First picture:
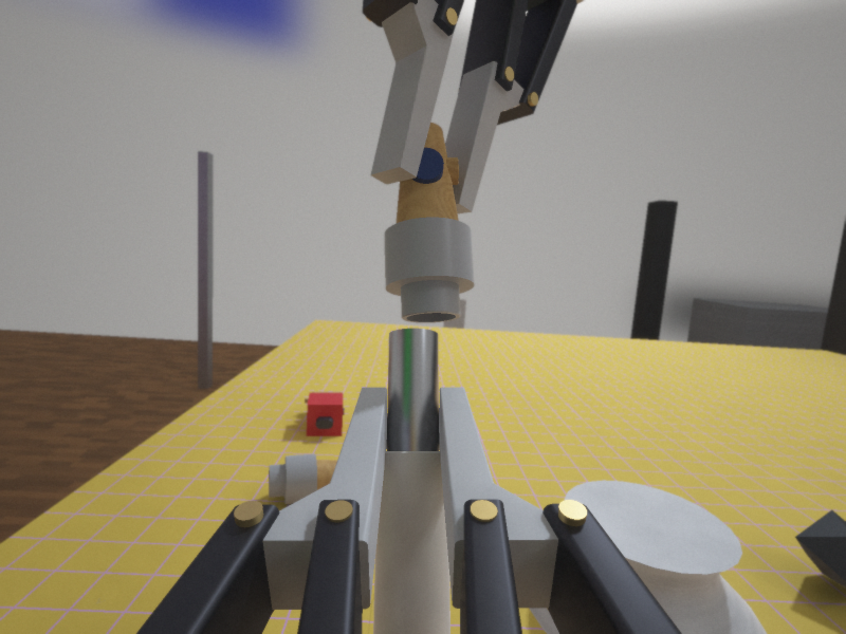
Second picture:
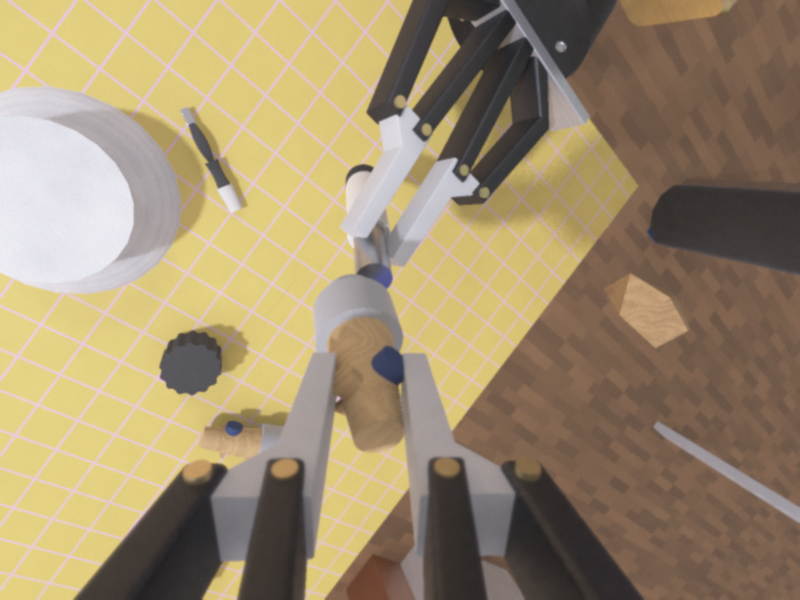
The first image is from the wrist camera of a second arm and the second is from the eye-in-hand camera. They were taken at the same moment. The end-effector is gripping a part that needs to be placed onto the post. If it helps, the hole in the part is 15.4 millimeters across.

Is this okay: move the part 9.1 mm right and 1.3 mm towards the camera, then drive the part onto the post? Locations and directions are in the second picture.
No. Swing the part's back end 5.5° left and 2.2° away from the camera, pivoting on its leading end. Then make that move, and slide it straight on.
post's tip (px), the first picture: (413, 334)
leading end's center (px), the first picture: (431, 317)
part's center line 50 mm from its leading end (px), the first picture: (424, 168)
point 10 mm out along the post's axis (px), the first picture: (413, 301)
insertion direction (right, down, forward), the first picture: [0.00, 0.96, -0.28]
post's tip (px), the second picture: (374, 279)
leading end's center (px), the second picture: (350, 295)
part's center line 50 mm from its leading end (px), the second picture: (371, 398)
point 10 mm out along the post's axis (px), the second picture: (375, 295)
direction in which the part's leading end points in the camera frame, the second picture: [-0.20, -0.57, 0.79]
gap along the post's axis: 7.2 mm
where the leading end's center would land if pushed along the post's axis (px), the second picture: (350, 283)
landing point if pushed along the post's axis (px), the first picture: (431, 340)
